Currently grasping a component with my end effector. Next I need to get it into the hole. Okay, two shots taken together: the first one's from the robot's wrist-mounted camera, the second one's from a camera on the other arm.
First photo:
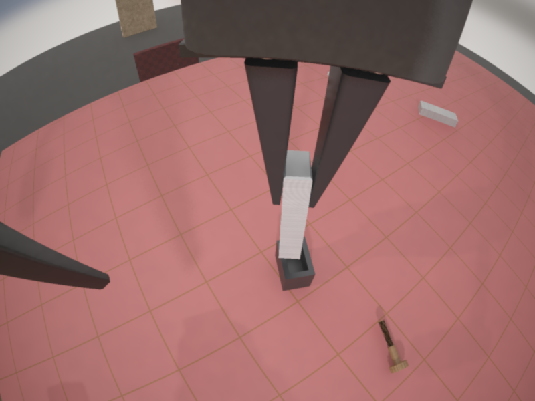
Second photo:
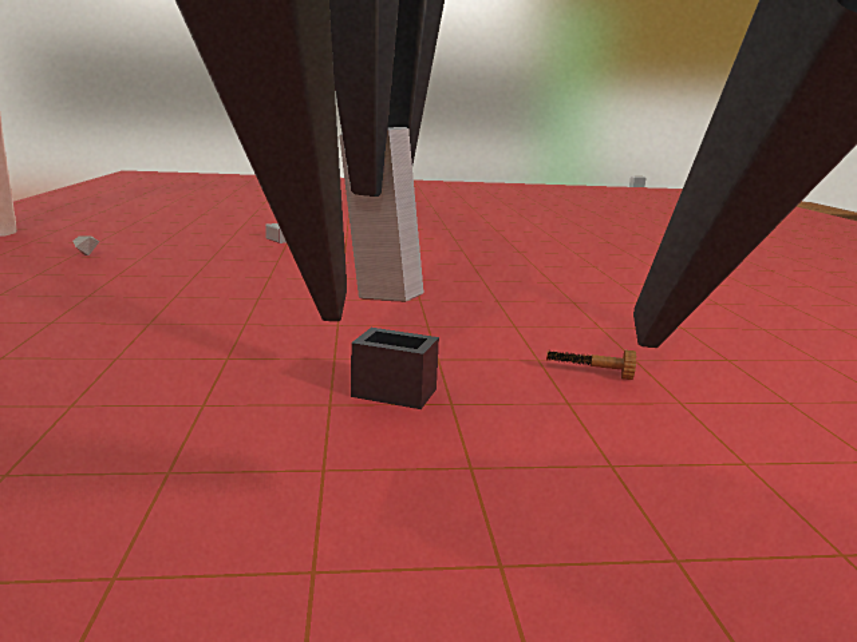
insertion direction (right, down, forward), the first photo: [-0.02, 0.61, 0.79]
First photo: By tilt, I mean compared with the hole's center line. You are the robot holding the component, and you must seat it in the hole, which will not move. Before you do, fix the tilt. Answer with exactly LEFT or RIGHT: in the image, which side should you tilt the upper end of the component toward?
RIGHT
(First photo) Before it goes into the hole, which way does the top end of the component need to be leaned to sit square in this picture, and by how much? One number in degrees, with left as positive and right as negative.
-3°
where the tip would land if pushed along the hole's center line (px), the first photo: (286, 258)
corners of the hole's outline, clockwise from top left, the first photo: (282, 244), (301, 241), (308, 270), (289, 273)
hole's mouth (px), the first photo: (295, 257)
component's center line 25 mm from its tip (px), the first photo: (292, 219)
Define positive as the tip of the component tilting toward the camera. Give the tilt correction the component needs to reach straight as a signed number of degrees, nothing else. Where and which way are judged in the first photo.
-7
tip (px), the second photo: (391, 297)
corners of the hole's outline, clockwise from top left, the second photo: (363, 341), (376, 331), (427, 338), (417, 349)
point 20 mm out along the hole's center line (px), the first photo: (298, 244)
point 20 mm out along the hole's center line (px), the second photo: (397, 296)
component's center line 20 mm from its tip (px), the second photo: (386, 250)
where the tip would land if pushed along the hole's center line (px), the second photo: (390, 344)
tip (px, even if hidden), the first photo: (289, 244)
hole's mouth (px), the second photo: (396, 339)
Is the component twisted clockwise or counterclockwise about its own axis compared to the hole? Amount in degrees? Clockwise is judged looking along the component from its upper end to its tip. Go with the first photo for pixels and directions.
clockwise, 14 deg
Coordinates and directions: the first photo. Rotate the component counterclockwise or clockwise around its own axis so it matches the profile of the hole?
counterclockwise
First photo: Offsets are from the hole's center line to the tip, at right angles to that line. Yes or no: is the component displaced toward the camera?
Yes
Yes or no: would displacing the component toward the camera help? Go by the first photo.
No
